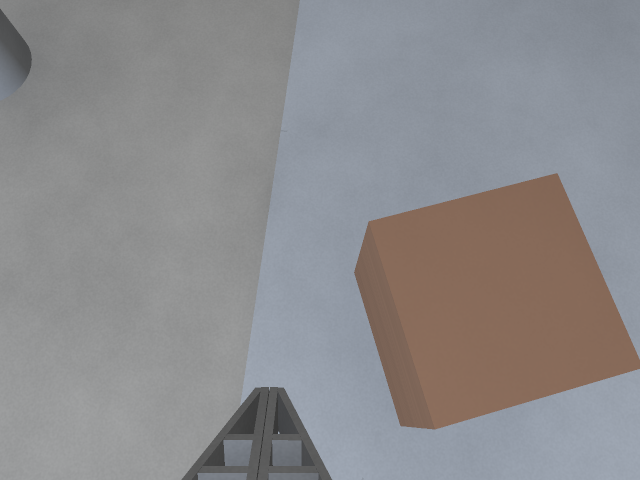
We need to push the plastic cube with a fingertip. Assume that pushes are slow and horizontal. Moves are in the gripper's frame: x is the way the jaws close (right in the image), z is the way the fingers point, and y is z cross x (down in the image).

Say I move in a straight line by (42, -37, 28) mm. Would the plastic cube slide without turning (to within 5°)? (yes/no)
no
